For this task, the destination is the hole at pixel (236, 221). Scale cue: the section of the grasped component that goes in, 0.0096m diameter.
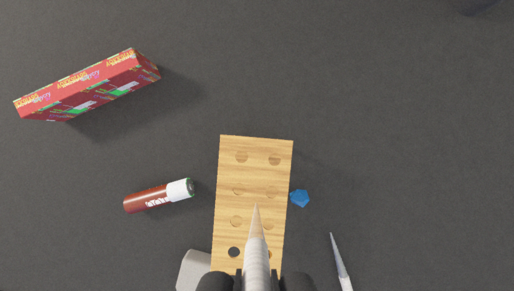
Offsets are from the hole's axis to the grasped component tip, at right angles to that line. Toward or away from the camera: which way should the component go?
Away from the camera
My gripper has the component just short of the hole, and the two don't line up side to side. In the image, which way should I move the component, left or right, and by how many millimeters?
Left, 14.2 mm
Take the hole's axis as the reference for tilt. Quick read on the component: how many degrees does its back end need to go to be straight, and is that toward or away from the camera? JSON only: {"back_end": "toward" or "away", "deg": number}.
{"back_end": "toward", "deg": 2}
